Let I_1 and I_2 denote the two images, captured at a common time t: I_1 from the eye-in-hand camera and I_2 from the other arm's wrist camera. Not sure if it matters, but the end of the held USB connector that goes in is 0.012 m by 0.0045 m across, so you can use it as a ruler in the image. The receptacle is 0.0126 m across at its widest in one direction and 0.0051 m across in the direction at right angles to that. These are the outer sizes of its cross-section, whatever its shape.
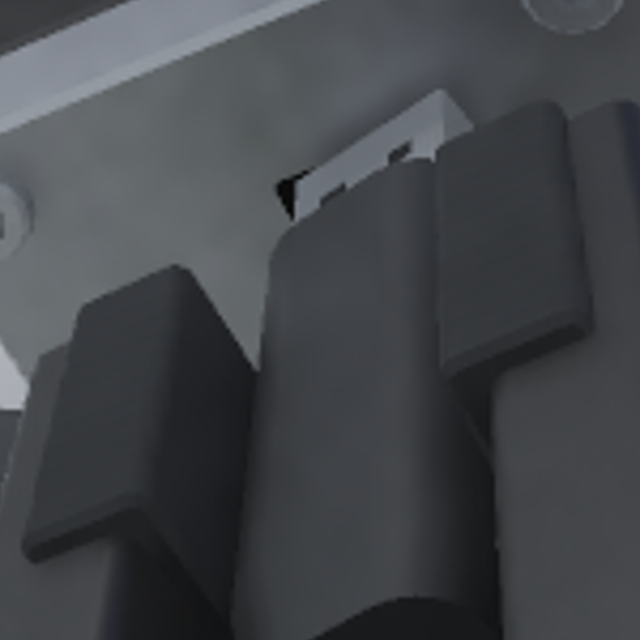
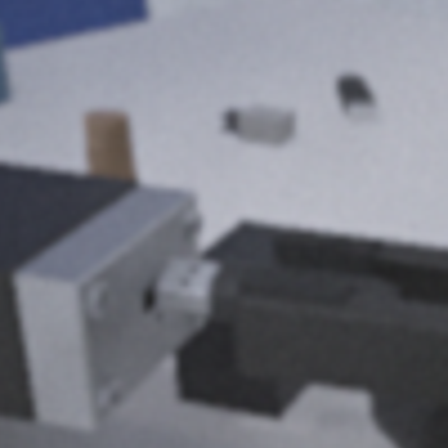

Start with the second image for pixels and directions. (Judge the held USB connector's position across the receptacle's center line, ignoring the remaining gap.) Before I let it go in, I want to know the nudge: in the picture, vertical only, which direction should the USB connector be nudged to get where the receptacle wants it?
Down

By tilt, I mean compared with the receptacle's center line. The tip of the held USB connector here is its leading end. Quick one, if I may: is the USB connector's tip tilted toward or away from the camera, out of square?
Toward

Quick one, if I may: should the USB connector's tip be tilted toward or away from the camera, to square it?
Away

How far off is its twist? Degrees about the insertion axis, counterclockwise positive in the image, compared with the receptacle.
+11

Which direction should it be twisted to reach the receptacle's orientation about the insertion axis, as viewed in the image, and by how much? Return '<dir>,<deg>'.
clockwise,11

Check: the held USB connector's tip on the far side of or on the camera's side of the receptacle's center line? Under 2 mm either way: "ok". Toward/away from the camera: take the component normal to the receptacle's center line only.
ok

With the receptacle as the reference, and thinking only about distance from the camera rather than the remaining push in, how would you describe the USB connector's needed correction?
Closer to the camera

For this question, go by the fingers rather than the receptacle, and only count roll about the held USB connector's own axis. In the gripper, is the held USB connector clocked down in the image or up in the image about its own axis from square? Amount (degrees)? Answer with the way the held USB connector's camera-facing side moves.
Down, 9°
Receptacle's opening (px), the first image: (371, 182)
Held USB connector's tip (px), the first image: (388, 158)
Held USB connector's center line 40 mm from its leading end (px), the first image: (381, 535)
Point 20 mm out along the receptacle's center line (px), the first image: (346, 348)
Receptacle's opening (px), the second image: (156, 292)
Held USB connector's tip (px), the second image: (165, 281)
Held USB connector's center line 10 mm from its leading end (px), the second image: (209, 287)
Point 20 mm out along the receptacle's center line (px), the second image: (244, 306)
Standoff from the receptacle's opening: 1.2 mm
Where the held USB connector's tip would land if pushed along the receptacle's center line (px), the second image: (160, 280)
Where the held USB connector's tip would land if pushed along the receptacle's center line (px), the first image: (389, 149)

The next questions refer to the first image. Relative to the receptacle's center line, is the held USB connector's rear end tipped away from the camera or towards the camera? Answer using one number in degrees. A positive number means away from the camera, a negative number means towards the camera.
-1
